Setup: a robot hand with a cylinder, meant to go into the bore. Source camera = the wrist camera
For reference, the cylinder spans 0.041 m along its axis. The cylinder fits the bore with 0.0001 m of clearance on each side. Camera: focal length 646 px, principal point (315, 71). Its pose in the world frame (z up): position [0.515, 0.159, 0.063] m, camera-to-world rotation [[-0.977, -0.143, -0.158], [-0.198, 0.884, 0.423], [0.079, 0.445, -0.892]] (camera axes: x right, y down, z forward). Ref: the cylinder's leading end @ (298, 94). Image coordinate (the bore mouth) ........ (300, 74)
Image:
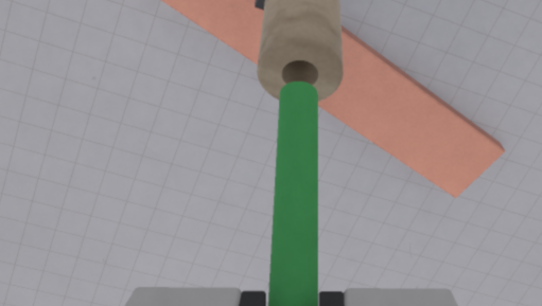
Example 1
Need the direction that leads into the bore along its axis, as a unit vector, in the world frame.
[-0.04, -0.23, -0.97]

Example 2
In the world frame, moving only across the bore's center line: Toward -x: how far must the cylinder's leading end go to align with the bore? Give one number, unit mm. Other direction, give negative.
0.6

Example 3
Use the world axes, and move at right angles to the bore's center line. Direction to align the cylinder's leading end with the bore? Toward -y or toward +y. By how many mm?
3.1 mm +y

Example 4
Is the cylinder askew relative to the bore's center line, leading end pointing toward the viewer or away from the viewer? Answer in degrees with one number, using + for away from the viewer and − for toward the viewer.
-6.4

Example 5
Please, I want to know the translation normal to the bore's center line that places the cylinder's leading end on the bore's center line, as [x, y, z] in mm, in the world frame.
[-0.6, 3.1, -0.7]

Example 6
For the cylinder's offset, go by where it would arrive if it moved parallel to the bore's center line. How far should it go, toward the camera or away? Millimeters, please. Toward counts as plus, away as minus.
-3.2 mm

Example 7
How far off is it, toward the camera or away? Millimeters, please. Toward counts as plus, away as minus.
+3.2 mm

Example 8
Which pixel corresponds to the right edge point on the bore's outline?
(318, 75)

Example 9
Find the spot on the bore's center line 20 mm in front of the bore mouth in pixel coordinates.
(295, 198)

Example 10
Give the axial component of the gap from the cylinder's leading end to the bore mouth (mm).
7.5

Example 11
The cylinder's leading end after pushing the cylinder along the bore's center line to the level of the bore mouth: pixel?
(300, 54)

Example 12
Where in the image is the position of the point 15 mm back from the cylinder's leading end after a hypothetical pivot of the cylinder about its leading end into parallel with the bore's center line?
(294, 196)
